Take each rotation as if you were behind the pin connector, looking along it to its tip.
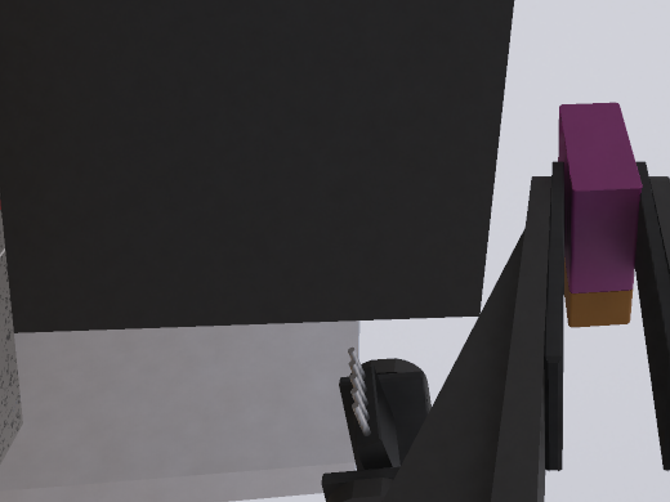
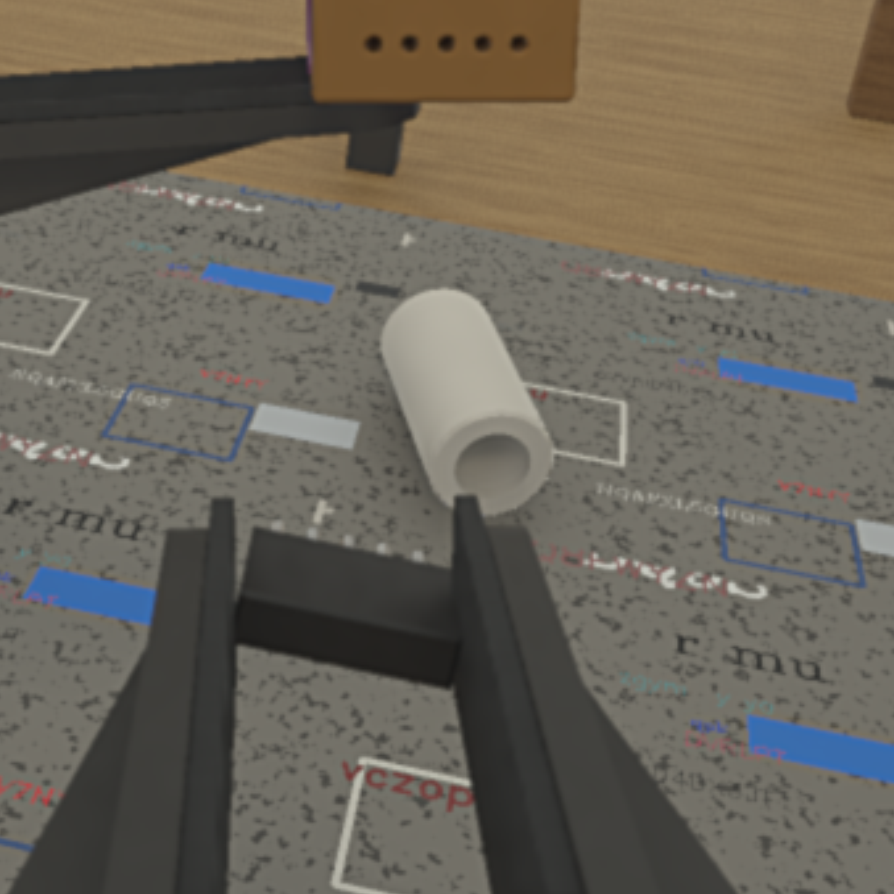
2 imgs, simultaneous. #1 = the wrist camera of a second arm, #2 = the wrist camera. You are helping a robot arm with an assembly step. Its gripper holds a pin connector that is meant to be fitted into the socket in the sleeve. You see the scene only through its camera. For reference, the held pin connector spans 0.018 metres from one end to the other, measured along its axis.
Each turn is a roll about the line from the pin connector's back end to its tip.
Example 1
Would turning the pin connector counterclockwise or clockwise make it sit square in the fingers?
Counterclockwise

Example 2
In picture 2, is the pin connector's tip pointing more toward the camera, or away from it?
Away

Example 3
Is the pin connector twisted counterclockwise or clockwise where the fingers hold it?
Clockwise
